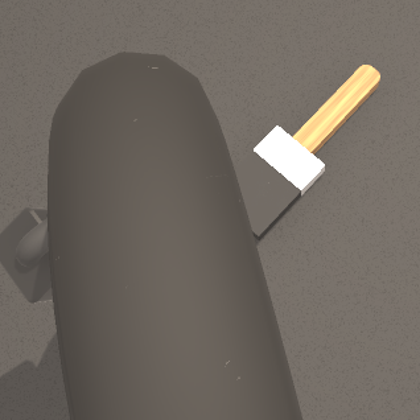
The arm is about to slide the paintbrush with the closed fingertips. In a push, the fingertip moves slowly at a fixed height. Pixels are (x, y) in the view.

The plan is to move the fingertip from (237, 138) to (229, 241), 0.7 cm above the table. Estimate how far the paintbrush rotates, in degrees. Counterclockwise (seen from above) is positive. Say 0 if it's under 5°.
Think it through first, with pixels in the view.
In the view, it goes mostly down.
The center of mass is at (294, 155).
The push's line passes left of the center of mass.
Pushing down, left of the center of mass, turns it counterclockwise.
Answer: 20
